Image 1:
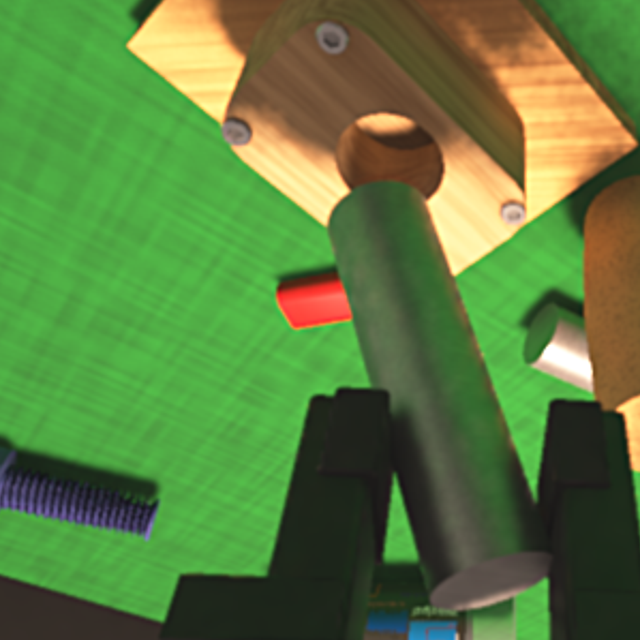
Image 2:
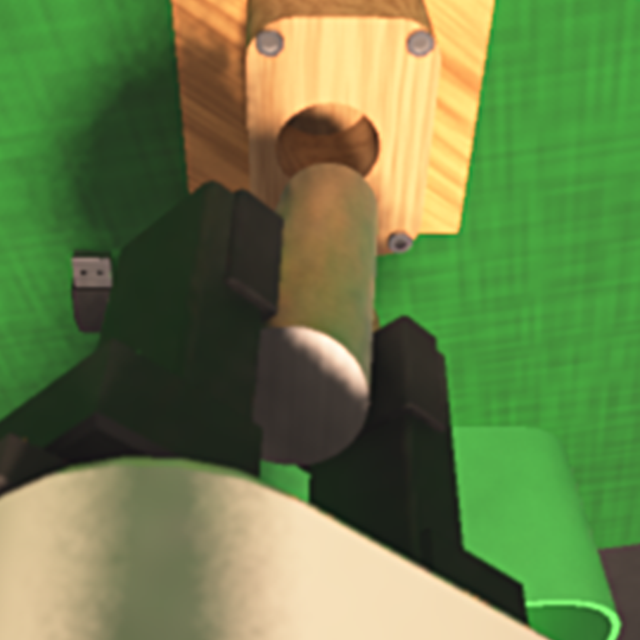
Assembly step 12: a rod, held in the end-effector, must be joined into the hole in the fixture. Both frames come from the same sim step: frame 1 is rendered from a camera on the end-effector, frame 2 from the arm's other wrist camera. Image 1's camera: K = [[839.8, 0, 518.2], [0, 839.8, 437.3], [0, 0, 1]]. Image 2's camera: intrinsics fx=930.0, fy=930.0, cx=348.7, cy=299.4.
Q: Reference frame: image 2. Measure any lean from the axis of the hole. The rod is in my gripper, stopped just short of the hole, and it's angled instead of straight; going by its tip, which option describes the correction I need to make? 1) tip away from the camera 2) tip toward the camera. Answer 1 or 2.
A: 2

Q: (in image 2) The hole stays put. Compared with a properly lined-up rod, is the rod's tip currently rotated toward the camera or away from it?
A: The tip is rotated 20° away from the camera.

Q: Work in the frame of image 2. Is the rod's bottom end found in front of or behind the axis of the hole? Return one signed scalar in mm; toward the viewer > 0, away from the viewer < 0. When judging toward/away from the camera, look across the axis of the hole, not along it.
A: -1

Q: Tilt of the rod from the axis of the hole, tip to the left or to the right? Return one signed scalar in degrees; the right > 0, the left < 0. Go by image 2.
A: 5

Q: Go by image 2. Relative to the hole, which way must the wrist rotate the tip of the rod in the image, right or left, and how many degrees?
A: Left, 5 degrees

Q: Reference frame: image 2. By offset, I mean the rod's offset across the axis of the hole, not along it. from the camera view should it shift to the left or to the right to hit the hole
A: to the right

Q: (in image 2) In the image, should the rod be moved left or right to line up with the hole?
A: Right
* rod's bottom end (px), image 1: (378, 221)
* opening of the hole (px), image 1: (390, 165)
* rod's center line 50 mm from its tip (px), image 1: (438, 408)
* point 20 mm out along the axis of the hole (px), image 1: (381, 217)
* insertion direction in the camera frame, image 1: [0.01, -0.78, 0.62]
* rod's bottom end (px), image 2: (328, 211)
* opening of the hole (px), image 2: (328, 148)
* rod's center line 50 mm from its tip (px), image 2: (310, 298)
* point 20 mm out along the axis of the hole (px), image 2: (333, 197)
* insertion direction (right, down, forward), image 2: [-0.08, -0.68, 0.73]
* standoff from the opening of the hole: 24 mm
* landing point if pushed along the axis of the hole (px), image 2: (322, 153)
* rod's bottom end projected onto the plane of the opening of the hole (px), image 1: (389, 158)

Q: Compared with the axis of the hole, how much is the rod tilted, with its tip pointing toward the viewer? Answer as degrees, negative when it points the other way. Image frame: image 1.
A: 5
